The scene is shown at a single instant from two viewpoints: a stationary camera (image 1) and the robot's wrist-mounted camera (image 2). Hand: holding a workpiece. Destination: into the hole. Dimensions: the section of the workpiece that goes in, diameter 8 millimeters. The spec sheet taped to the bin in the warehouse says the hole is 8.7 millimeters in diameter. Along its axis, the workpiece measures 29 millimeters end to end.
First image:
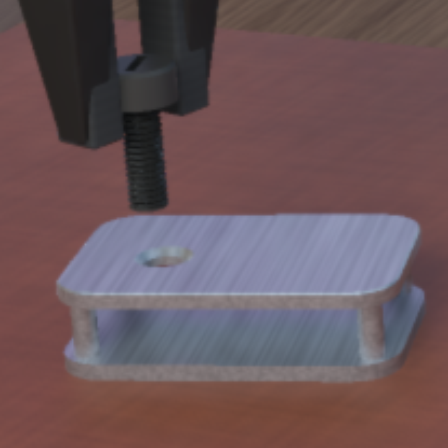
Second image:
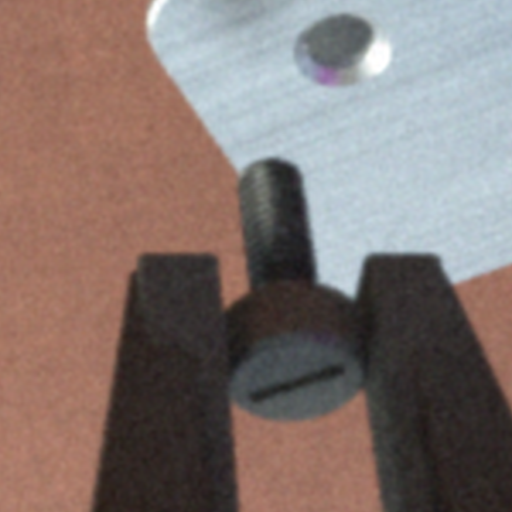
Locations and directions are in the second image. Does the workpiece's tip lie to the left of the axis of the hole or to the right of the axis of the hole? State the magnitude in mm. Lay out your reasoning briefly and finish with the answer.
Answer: Leading end at [269, 179], hole at [341, 50]
Gap along the axis ≈ 15.0 mm
Pushed straight in, it lands at [257, 92]
Its miss has a component of 90.7 px left
Scale that way ≈ 8.2 px/mm
Offset = 90.7 / 8.2 = 11.1 mm
Answer: left, 11.1 mm

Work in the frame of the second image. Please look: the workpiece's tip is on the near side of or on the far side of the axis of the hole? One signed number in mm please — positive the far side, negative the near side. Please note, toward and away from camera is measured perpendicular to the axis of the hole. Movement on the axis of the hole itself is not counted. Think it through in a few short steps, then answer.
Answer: The second image: leading end at [269, 179], hole at [341, 50]
The first image: leading end at [149, 206], hole at [164, 256]
Let g be the gap along the axis, d the offset away from the second image's camera, and s the offset to the right in the second image
s ≈ -11.1 mm
In the second image it looks 12.8 mm out along the axis: 0.66 g + 0.75 d + 0.04 s = 12.8
In the first image it looks 10.1 mm out along the axis: 0.94 g - 0.18 d + 0.29 s = 10.1
Solving: g = 15.0 mm, d = 4.4 mm
Answer: +4.4
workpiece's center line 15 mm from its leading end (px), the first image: [142, 133]
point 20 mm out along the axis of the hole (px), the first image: [155, 162]
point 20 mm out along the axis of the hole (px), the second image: [367, 167]
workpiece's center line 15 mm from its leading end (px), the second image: [283, 279]
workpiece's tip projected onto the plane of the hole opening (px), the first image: [155, 277]
